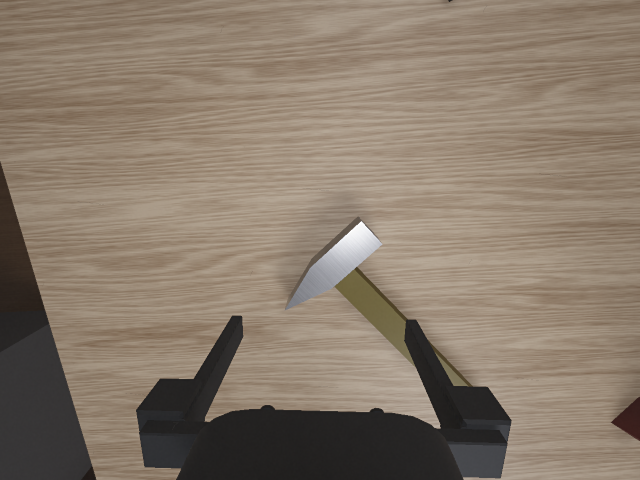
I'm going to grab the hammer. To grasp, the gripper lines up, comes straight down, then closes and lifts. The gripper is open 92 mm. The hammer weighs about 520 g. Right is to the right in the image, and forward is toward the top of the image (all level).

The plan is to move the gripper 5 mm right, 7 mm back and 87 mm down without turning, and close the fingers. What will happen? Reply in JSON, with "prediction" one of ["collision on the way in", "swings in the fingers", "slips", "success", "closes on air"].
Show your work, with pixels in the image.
Open fingertips: (276, 281) and (385, 283)
Their height above the table: 36 mm
Way in: clear.
Between the pads: nothing. They close 10 mm short of it.
Answer: {"prediction": "closes on air"}
